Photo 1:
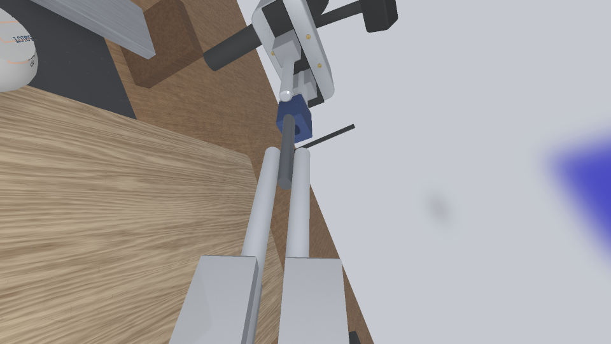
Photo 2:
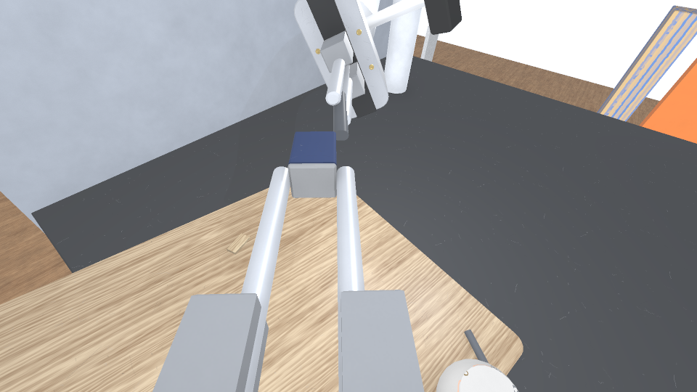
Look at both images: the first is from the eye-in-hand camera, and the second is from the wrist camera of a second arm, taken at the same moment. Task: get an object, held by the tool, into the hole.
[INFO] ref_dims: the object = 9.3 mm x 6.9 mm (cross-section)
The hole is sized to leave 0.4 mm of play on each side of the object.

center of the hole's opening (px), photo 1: [294, 130]
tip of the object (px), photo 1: [289, 119]
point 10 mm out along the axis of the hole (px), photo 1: [294, 138]
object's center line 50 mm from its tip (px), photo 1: [286, 169]
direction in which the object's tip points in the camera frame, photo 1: [-0.01, -0.69, 0.72]
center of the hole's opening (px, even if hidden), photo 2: [316, 147]
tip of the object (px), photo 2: [340, 135]
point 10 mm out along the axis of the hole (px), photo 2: [317, 138]
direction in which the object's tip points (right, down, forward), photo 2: [0.04, 0.65, -0.76]
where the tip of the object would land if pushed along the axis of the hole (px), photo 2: [341, 142]
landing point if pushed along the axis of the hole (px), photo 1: [289, 113]
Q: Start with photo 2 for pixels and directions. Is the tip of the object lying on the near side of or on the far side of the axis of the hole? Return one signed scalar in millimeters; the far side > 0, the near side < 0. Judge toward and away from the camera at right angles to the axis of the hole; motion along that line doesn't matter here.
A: -3.8
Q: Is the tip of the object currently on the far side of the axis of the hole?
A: no
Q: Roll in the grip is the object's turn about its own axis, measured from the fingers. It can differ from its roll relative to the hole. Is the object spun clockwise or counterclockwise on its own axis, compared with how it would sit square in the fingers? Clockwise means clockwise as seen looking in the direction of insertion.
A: counterclockwise
